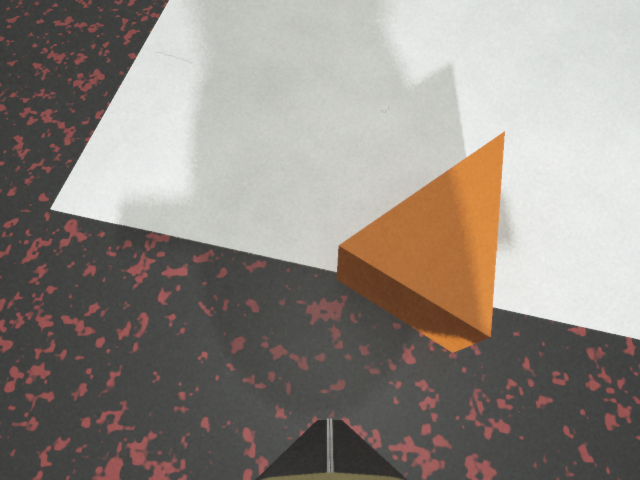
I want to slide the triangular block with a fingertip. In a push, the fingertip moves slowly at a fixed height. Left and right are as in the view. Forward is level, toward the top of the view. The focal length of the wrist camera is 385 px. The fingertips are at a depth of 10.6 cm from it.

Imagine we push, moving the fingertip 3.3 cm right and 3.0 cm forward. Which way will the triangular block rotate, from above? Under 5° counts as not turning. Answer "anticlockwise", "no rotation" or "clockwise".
anticlockwise
